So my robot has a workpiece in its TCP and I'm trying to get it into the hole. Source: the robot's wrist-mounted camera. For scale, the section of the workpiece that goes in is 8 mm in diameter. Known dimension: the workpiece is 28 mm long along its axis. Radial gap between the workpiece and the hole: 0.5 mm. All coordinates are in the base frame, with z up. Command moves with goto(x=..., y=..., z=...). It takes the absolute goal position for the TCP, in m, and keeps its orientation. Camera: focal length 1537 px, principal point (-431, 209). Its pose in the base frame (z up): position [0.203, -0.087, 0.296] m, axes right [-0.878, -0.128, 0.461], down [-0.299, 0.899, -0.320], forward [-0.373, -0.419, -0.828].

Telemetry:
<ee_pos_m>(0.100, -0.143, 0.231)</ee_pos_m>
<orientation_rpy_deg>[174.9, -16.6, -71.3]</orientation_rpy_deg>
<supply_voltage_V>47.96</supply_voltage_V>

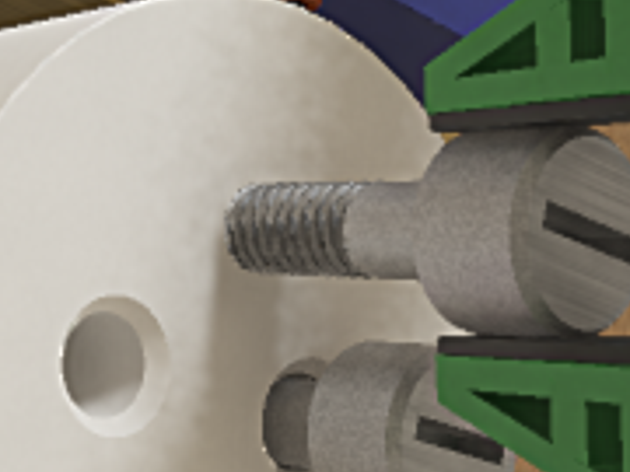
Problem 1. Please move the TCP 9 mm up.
goto(x=0.100, y=-0.143, z=0.240)
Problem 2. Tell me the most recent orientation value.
[174.9, -16.6, -71.3]
